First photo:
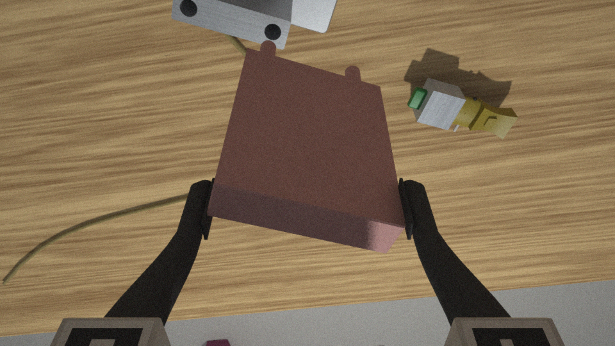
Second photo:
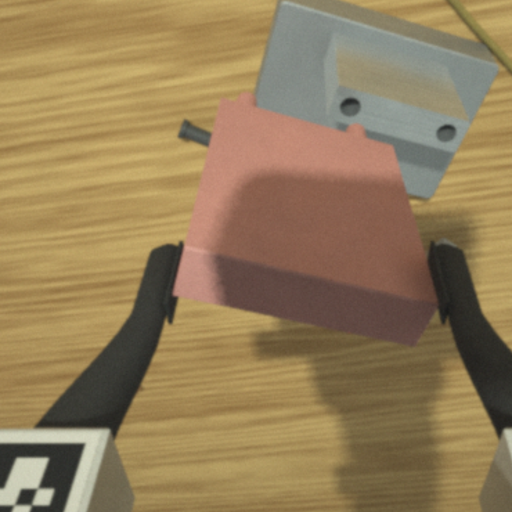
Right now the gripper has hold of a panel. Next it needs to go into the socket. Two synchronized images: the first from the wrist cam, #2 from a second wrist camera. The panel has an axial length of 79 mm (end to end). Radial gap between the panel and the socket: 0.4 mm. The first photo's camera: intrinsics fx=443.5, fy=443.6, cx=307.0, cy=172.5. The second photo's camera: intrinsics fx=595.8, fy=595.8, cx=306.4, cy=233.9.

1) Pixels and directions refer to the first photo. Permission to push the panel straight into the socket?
No. Swing the panel's rear end 3.9° towards the camera, pivoting on its tip. Move the panel 31.9 mm left and 2.8 mm towards the camera. Then guide it straight in.

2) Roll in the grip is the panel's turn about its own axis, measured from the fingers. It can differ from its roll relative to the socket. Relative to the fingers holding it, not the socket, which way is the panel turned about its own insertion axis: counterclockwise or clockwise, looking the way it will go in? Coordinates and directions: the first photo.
Clockwise
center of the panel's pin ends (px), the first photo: (311,59)
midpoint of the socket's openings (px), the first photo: (231,20)
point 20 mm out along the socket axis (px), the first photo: (223,41)
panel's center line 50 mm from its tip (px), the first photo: (308,144)
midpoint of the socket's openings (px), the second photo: (399,120)
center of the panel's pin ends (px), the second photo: (302,116)
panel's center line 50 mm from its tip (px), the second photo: (305,212)
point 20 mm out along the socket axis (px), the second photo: (407,153)
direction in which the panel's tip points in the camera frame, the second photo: [-0.02, -0.58, 0.81]
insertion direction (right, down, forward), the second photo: [0.00, -0.63, 0.77]
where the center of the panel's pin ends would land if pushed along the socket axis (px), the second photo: (302,93)
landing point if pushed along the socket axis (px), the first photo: (310,43)
